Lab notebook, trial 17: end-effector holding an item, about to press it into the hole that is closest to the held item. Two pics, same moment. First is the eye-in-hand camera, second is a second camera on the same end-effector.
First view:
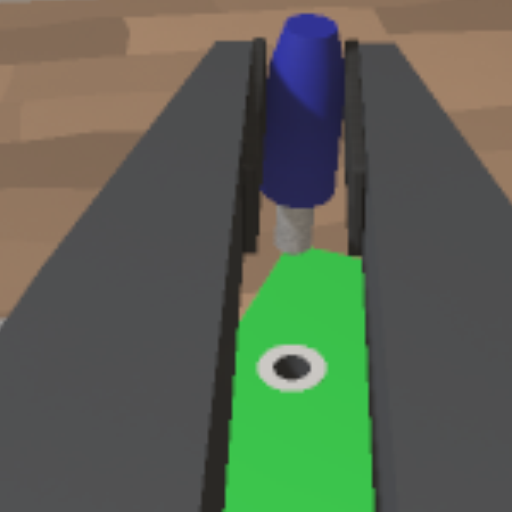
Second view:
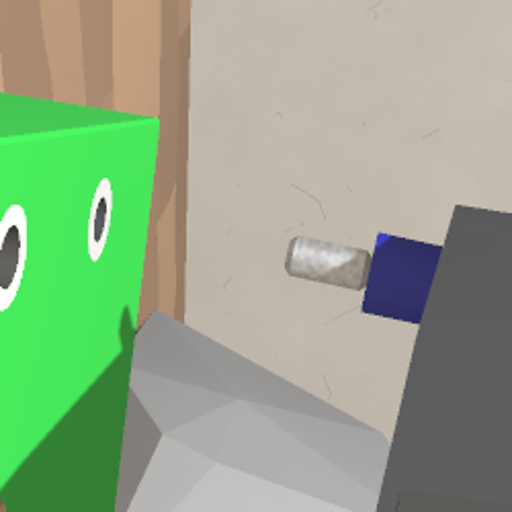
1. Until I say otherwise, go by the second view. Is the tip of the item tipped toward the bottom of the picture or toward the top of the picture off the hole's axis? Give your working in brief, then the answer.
Tip at x=287, y=254
10 mm back along its center line: x=362, y=270
If it were straight, that would be at x=363, y=265
The difference has a component of 4.7 px toward the bottom of the picture
At about 7.53 px/mm, that's 4.7 / 7.53 = 0.6 mm
Its tail end leans asin(0.6 / 10) = 3° that way, so its tip points toward the top of the picture
Final answer: up
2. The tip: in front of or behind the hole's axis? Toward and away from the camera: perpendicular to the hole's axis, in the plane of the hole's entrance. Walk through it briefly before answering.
The second view: tip at x=287, y=254, hole at x=99, y=219
The first view: tip at x=292, y=247, hole at x=291, y=367
Let g be the gap along the axis, d the offset away from the second view's camera, and s the offset downward in the second view
s ≈ 0.7 mm
In the second view it looks 24.0 mm out along the axis: 0.97 g + 0.23 d = 24.0
In the first view it looks -0.1 mm across the axis (right is positive): 0.48 d + 0.88 s = -0.1
Solving: g = 25.1 mm, d = -1.5 mm
Final answer: in front
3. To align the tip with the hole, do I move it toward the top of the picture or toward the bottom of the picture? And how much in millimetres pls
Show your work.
Tip at x=287, y=254, hole at x=99, y=219
Gap along the axis ≈ 25.0 mm
Pushed straight in, it lands at x=96, y=224
Its miss has a component of 5.6 px toward the bottom of the picture
Scale that way ≈ 7.63 px/mm
Offset = 5.6 / 7.63 = 0.7 mm
Final answer: up, 0.7 mm
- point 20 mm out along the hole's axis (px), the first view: x=292, y=267
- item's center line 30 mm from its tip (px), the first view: x=307, y=72
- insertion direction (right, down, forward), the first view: [-0.01, 0.87, 0.49]
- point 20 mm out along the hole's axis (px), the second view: x=251, y=243
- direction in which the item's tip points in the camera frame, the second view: [-0.97, -0.21, -0.09]
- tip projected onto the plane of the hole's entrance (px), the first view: x=291, y=374
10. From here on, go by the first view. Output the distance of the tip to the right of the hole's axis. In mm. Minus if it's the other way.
-0.1
